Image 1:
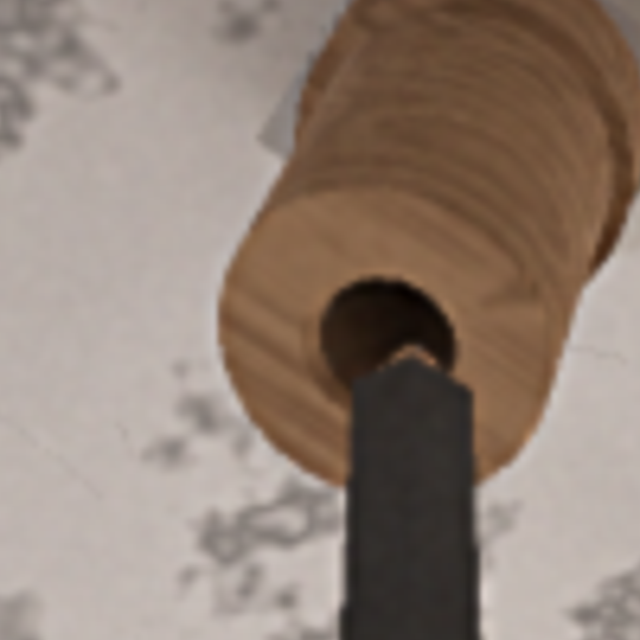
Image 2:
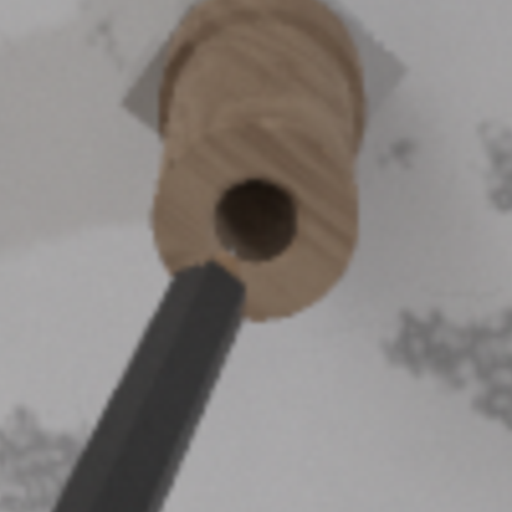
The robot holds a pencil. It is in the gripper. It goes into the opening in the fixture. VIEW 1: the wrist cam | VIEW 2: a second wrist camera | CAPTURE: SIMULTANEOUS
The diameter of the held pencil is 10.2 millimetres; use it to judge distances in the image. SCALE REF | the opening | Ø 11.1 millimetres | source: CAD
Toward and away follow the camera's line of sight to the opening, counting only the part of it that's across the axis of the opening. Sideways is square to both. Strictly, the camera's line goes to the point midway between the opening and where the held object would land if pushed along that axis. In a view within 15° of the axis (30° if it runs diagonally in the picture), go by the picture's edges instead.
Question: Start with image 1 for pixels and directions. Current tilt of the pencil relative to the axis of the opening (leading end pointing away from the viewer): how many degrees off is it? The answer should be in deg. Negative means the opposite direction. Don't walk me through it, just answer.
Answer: 5.6

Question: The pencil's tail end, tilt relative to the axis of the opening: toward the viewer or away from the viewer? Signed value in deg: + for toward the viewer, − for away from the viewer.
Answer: 5.6

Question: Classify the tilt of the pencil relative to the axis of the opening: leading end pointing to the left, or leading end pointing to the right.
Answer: Left

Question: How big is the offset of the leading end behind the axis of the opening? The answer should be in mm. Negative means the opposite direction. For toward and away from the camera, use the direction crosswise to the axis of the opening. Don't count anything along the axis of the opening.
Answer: -3
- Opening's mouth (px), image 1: [385, 348]
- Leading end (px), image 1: [412, 351]
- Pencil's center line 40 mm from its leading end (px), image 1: [410, 564]
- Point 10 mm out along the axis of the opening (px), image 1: [364, 399]
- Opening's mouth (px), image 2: [255, 225]
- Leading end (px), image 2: [230, 251]
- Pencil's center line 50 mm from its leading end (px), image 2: [142, 439]
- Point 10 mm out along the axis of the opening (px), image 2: [253, 254]
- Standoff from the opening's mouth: 5 mm
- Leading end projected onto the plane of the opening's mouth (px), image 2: [231, 238]
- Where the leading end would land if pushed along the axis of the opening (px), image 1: [421, 328]
